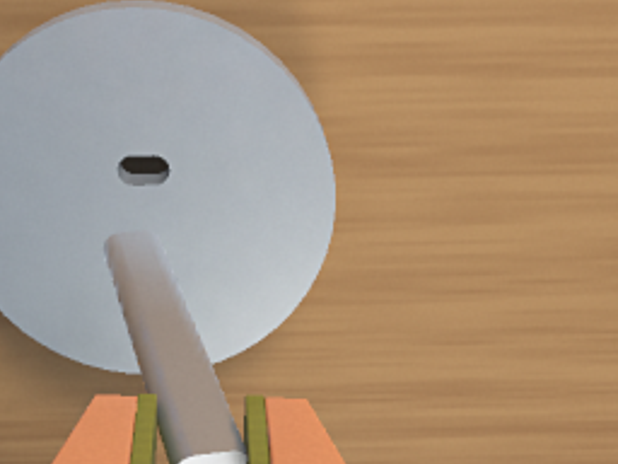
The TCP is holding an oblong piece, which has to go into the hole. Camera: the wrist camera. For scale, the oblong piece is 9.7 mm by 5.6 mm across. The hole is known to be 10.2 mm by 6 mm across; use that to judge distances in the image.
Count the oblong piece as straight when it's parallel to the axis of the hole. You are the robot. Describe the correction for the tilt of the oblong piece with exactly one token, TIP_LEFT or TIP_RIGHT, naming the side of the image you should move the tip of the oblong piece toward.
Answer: TIP_RIGHT

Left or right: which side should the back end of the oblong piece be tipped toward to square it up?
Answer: Left
